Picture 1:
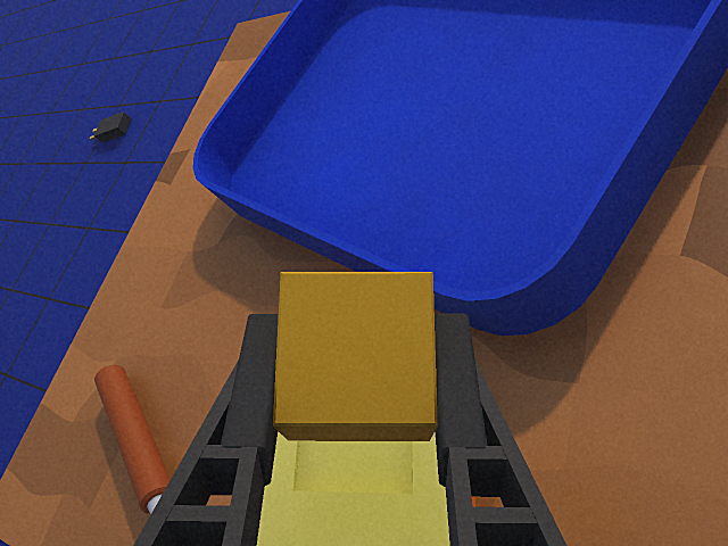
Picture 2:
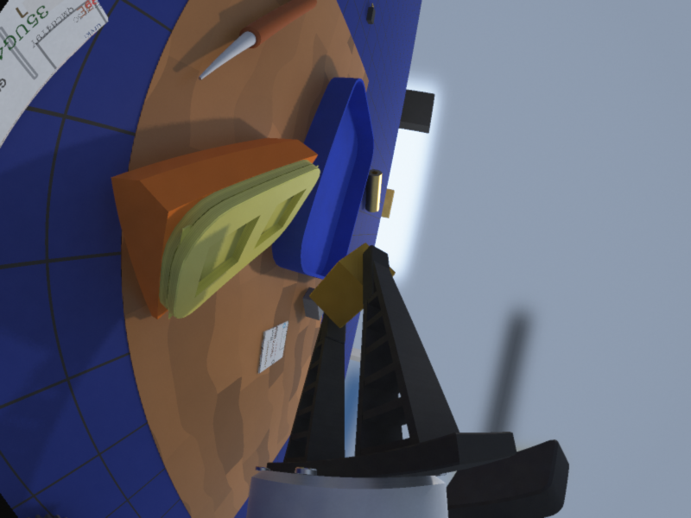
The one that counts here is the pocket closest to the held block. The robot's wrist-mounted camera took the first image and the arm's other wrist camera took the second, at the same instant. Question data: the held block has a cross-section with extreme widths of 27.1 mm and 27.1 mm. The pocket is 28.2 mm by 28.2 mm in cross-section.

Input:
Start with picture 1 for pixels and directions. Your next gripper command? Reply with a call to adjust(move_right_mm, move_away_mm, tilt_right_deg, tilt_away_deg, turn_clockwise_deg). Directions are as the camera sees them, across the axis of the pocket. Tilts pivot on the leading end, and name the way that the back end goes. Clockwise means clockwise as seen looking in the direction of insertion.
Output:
adjust(-2.0, 0.2, 1, 12, 1)
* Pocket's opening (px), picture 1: (355, 433)
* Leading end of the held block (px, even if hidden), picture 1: (359, 372)
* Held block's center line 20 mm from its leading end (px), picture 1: (356, 347)
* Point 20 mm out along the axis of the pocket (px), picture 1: (352, 403)
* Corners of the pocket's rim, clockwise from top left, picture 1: (302, 379), (412, 381), (413, 494), (293, 490)
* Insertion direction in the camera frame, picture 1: [0.02, 0.53, 0.85]
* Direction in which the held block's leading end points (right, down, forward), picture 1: [0.02, 0.34, 0.94]
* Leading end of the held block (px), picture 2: (337, 268)
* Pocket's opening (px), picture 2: (280, 217)
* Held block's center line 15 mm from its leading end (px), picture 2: (359, 290)
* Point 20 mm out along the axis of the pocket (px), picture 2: (312, 243)
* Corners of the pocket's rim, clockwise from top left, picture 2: (277, 204), (306, 188), (282, 227), (253, 249)
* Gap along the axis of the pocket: 0.0368 m
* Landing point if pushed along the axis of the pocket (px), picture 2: (278, 220)
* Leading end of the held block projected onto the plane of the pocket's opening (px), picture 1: (363, 433)
